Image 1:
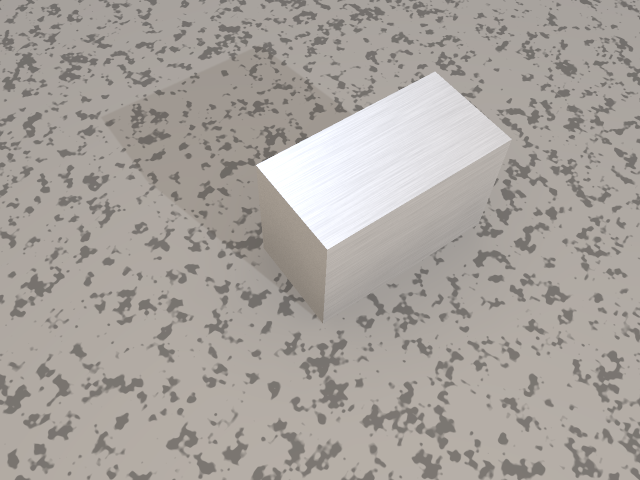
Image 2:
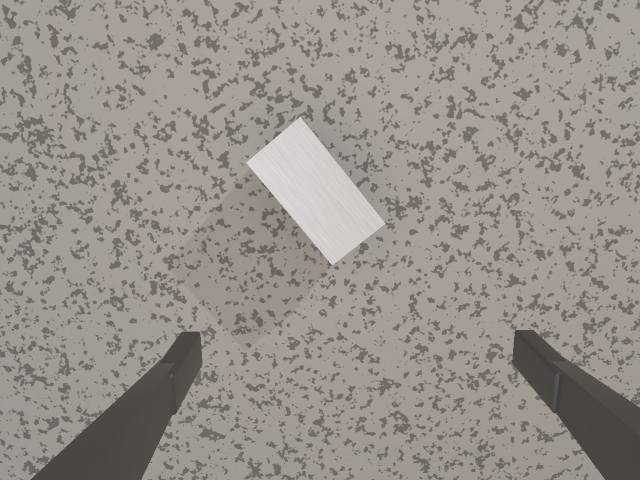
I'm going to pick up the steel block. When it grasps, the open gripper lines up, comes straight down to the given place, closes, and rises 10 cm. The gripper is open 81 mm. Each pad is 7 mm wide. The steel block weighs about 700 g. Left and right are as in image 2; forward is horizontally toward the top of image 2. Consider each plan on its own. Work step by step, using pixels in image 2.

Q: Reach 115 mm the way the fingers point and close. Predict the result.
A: Open fingertips: [260, 247] and [422, 246]
Their height above the table: 37 mm
Way in: clear.
The fingers overlap it by 6 mm from their tips.
They meet a corner or a slope.
That's too steep for friction to hold.
Answer: It slips out as the fingers close.

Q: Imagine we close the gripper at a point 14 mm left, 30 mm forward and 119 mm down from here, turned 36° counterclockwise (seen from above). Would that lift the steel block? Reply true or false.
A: Open fingertips: [247, 233] and [379, 136]
Their height above the table: 32 mm
Way in: clear.
The fingers overlap it by 10 mm from their tips.
Width at the pads: 32 mm
Once gripped, the pads press on it head-on.
Weight: about 700 g
Center of mass: [317, 188], 4 mm horizontally from the middle of where it's gripped
The pads can hold that.
Answer: true

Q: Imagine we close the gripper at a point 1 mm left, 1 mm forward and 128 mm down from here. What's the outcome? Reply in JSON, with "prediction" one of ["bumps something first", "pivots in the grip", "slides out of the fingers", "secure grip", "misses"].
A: Open fingertips: [260, 240] and [415, 239]
Their height above the table: 24 mm
Way in: clear.
The fingers overlap it by 18 mm from their tips.
They meet a corner or a slope.
That's too steep for friction to hold.
Answer: {"prediction": "slides out of the fingers"}
